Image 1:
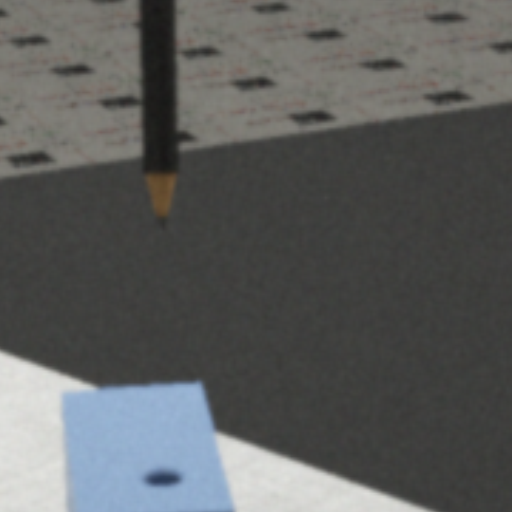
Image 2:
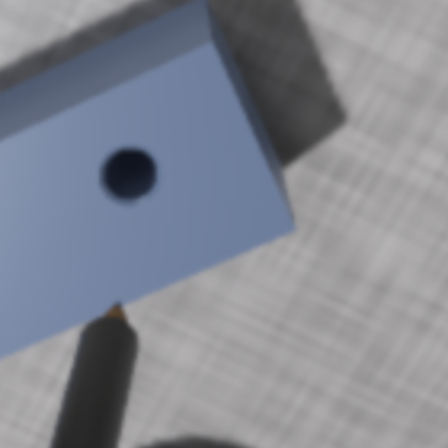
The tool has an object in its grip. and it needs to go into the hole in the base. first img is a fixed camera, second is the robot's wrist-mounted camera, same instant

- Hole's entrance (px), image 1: (162, 477)
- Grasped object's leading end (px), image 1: (162, 229)
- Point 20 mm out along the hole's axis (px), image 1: (159, 386)
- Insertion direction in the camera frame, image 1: [0.06, 0.91, 0.41]
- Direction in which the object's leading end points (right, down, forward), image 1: [0.05, 0.95, 0.32]
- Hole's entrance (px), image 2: (130, 175)
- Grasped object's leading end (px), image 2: (118, 304)
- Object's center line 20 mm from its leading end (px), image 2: (101, 374)
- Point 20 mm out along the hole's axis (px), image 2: (130, 221)
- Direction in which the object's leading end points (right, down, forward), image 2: [0.18, -0.50, 0.85]
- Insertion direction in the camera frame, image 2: [0.09, -0.47, 0.88]
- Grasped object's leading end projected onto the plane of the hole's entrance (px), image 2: (120, 169)
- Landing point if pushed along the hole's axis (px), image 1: (169, 475)
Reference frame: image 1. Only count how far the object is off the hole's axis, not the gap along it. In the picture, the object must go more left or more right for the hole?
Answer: More left
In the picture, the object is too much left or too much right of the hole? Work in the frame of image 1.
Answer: Too much right
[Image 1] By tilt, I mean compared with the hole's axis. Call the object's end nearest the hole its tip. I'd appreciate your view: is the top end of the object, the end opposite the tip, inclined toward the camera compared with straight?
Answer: No
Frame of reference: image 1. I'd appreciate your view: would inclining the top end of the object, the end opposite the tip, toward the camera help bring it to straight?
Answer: Yes
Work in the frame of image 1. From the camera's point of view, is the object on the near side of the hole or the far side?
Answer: The far side.
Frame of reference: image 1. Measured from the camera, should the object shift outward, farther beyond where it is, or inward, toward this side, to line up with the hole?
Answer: Inward
